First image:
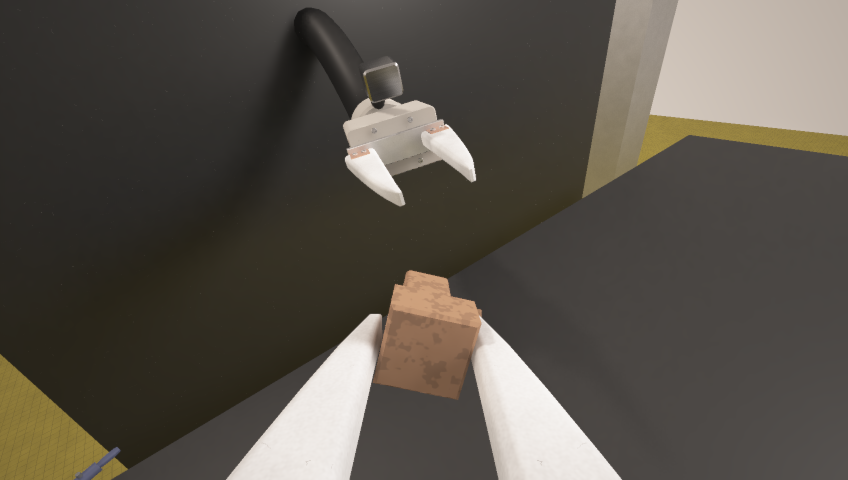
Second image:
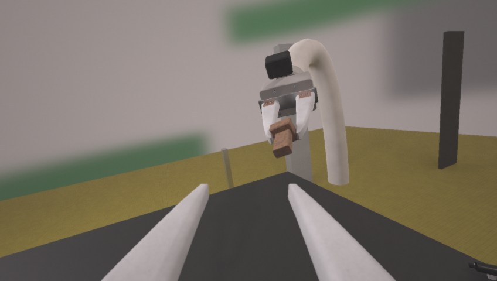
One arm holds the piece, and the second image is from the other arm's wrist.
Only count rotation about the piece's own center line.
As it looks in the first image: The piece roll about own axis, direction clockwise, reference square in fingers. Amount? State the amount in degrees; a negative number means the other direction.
13

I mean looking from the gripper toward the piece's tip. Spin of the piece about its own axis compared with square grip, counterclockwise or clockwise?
Clockwise
